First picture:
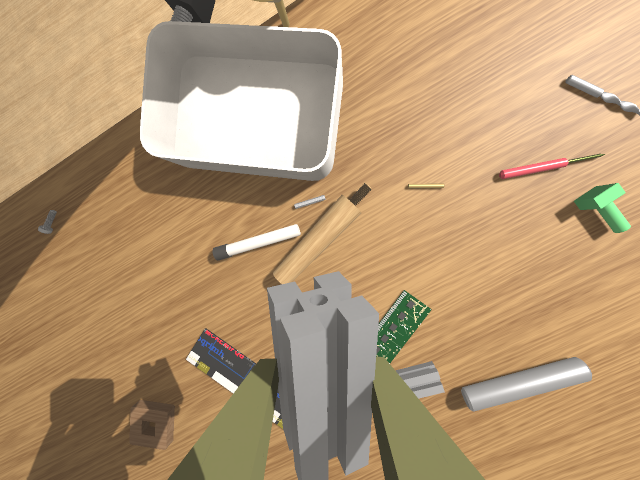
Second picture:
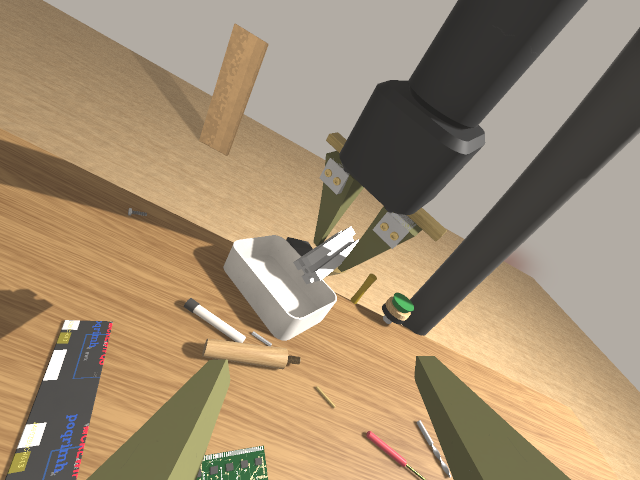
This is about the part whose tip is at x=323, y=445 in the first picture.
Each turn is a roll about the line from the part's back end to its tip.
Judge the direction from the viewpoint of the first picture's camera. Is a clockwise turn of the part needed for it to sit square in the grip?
yes
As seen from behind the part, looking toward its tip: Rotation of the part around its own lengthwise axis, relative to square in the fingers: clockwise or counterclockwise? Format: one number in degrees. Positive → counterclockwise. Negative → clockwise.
22
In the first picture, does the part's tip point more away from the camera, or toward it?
away
